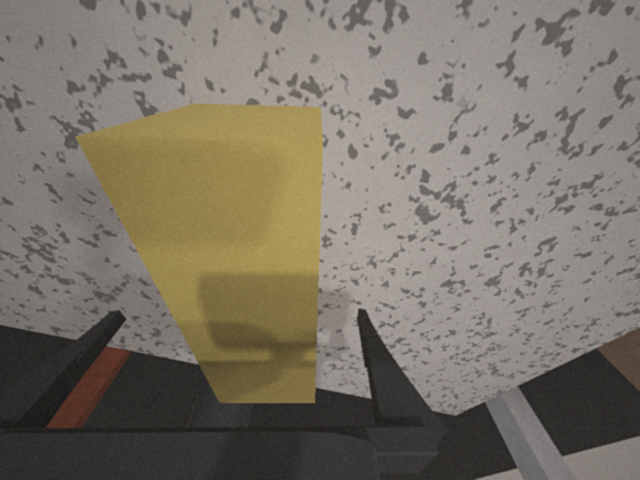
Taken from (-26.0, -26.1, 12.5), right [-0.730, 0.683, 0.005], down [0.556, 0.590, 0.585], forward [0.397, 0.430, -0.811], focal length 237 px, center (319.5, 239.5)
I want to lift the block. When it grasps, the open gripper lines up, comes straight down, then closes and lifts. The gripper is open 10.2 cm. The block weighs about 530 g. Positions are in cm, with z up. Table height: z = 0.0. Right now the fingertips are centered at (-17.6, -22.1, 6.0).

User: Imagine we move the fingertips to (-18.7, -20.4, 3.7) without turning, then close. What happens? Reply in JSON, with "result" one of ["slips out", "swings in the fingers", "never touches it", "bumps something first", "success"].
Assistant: {"result": "success"}
